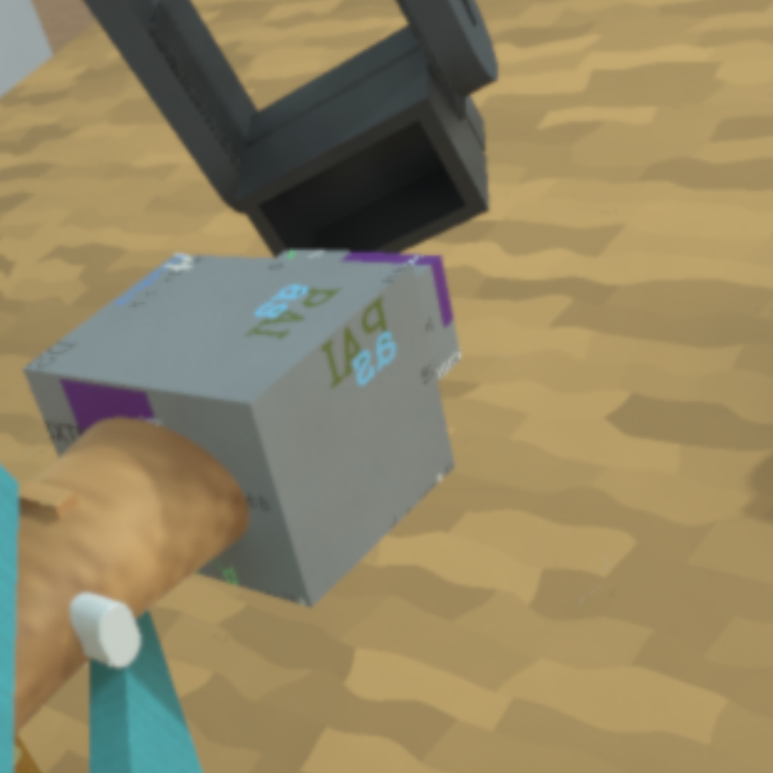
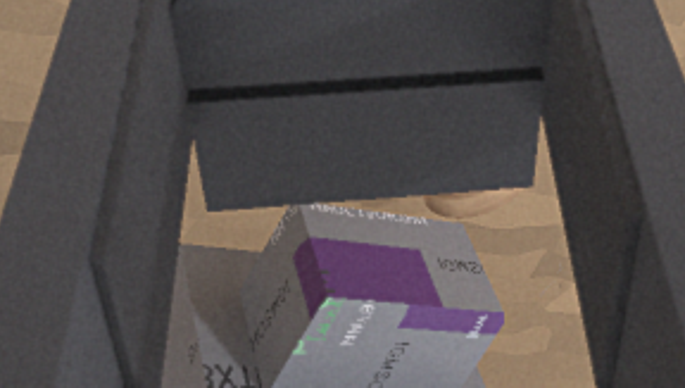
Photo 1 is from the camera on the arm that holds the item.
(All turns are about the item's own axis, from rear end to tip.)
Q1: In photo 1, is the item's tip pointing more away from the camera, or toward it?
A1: away

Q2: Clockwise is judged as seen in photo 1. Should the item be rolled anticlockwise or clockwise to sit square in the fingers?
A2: anticlockwise
